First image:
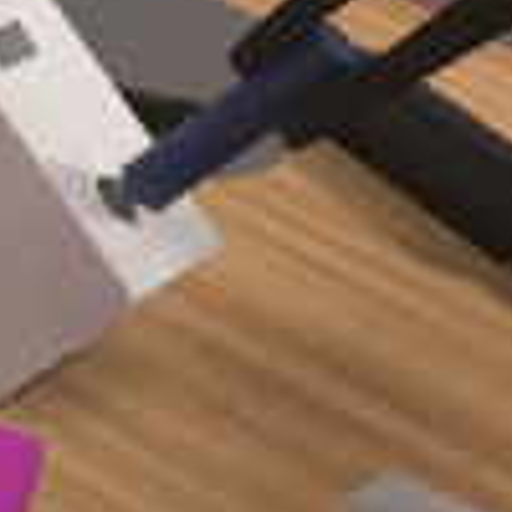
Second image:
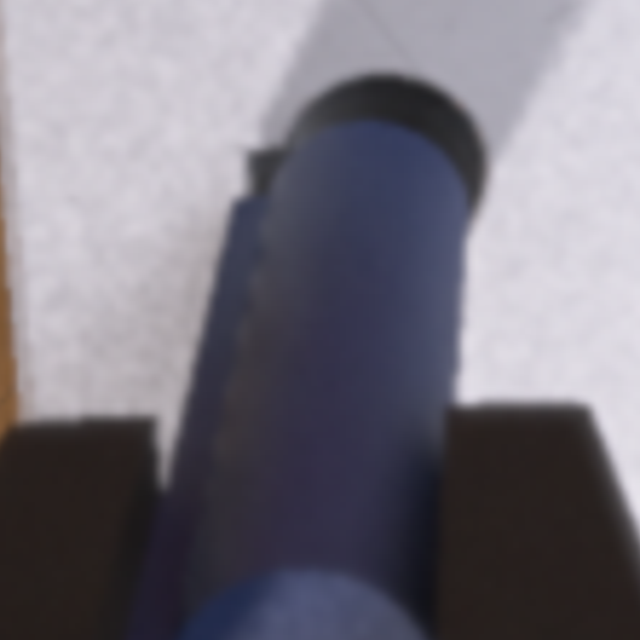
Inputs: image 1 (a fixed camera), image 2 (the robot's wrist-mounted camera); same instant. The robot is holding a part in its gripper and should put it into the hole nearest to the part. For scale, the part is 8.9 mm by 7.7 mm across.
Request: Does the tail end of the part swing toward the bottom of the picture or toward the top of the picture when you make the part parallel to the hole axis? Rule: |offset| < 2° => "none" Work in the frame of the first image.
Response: none
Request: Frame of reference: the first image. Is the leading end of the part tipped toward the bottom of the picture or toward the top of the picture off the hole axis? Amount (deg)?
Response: 1° up
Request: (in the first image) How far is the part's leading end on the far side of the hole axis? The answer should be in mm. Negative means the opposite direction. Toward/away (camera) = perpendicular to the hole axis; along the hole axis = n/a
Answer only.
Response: 0
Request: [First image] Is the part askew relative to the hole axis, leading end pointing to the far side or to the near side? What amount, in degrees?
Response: 1° to the far side
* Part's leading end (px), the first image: (137, 186)
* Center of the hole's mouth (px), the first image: (116, 197)
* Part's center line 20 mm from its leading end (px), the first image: (232, 118)
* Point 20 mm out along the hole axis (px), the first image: (210, 127)
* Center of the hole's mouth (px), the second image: (383, 174)
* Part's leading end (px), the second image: (367, 218)
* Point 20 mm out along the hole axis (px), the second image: (370, 366)
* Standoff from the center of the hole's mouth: 4 mm
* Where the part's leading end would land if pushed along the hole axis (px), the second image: (370, 184)
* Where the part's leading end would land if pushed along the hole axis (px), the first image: (120, 199)
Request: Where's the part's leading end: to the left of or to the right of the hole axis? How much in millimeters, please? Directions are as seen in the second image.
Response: 0 mm
